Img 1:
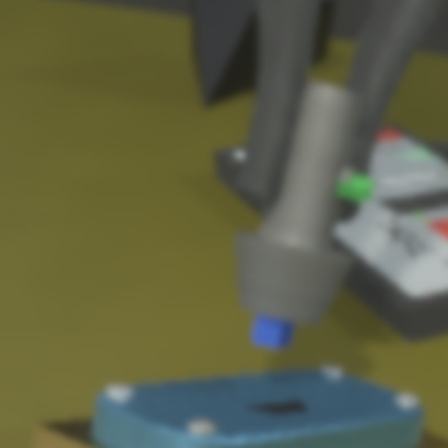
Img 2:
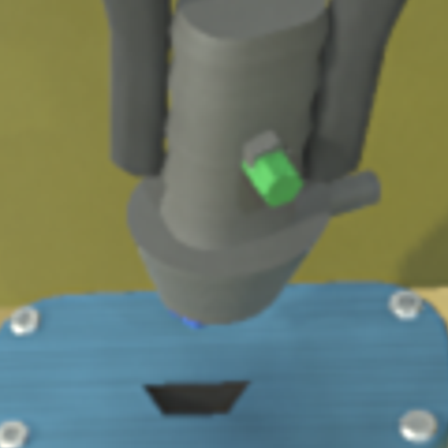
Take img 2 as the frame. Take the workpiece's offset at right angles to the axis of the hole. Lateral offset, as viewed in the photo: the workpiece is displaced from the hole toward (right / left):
Right
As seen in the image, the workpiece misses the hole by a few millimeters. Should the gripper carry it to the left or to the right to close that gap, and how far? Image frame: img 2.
To the left, 3.7 mm
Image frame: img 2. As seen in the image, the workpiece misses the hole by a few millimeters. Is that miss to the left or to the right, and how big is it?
To the right, 3.7 mm
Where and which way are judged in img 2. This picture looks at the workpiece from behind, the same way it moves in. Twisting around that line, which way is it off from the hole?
Counterclockwise.
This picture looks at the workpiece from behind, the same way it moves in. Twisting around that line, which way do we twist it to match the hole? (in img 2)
Clockwise.
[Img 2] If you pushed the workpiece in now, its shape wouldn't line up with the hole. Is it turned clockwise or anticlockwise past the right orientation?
It's turned anticlockwise past it.
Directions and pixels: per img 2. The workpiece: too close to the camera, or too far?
Too far
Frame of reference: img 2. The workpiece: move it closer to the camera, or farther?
Closer
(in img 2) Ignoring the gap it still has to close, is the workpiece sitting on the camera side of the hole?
No
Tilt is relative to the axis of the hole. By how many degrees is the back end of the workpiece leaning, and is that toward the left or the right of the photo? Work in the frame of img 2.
7°, toward the right.
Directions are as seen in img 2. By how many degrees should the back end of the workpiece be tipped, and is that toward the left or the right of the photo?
7°, toward the left.
